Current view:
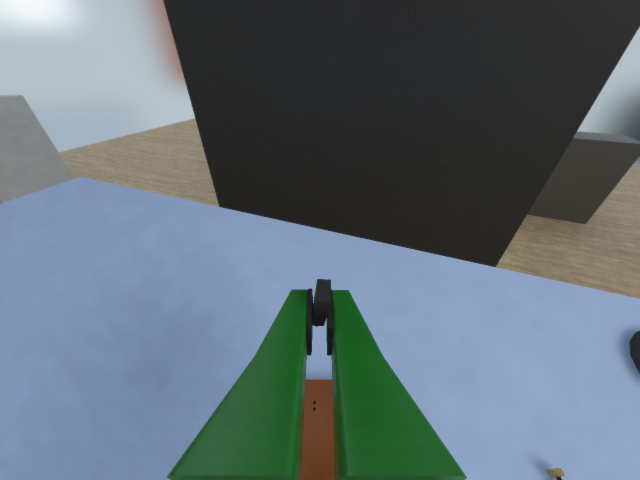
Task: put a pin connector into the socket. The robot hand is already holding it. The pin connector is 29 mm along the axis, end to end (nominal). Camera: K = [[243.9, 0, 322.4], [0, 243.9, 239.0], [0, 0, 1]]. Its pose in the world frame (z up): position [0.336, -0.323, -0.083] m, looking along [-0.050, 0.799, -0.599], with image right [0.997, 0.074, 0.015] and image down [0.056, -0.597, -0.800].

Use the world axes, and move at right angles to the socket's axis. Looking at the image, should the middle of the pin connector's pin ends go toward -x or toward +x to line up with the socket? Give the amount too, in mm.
-x, 1.7 mm
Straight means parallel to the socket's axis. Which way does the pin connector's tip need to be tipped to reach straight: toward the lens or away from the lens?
Toward the lens, by 16°.
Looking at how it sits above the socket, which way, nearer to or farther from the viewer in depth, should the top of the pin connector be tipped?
Away from the viewer
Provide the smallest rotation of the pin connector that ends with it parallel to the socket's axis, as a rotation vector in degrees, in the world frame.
[-15, -6, 0]
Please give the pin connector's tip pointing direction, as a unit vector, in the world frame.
[-0.10, 0.26, -0.96]
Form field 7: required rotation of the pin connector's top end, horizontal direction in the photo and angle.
Left, 4°
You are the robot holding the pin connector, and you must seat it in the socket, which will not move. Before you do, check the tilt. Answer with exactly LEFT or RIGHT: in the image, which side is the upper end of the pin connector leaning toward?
RIGHT
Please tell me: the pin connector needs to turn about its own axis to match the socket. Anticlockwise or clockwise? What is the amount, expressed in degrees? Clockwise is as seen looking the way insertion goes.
Unclear from this view: probably between 25° clockwise and 6° anticlockwise. A closer look or another angle would help.
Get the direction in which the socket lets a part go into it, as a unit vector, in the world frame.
[0.00, 0.00, -1.00]
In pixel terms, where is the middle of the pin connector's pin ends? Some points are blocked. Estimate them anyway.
(316, 321)
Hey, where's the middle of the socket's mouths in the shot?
(314, 405)
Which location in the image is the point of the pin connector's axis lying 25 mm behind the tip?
(322, 295)
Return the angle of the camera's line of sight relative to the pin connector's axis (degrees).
19°
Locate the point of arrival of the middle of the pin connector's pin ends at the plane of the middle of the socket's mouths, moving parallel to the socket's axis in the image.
(316, 405)
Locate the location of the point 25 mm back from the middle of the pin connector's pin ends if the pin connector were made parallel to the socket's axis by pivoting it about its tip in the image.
(317, 278)
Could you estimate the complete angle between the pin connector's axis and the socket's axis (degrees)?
16°
